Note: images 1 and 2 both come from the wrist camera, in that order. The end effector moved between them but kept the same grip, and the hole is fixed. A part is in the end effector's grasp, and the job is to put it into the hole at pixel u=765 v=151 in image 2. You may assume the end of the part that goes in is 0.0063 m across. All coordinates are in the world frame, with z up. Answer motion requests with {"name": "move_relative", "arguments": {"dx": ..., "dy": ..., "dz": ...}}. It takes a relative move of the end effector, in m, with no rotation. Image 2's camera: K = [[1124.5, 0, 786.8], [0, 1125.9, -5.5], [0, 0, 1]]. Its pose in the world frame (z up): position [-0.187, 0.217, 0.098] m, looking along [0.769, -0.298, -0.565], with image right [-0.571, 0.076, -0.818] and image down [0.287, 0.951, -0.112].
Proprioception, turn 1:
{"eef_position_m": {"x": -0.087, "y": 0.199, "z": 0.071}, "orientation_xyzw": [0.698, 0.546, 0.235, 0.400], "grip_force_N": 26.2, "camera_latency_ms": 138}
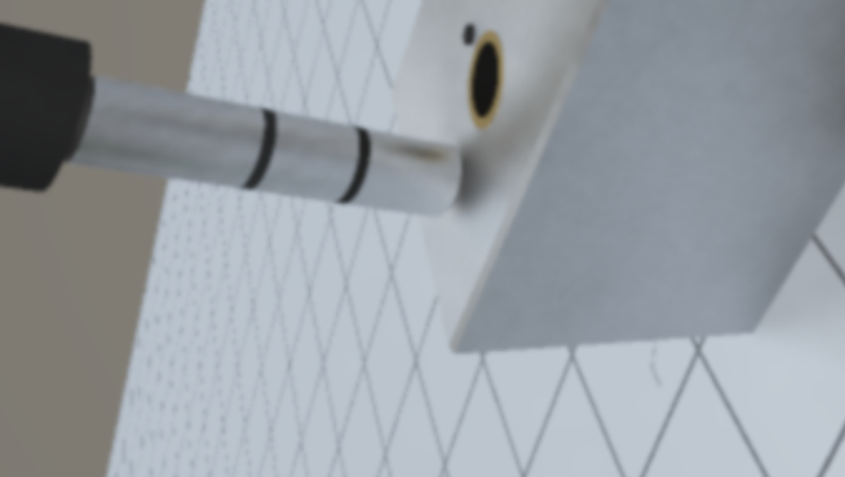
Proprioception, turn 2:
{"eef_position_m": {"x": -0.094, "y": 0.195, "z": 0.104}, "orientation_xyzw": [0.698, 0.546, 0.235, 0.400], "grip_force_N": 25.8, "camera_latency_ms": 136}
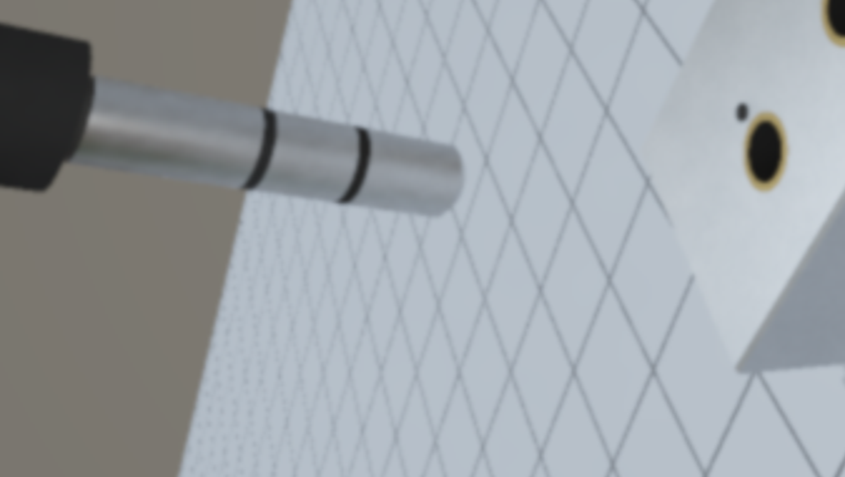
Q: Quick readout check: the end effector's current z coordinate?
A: 0.104 m
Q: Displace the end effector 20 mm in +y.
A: {"name": "move_relative", "arguments": {"dx": 0.000, "dy": 0.020, "dz": 0.000}}
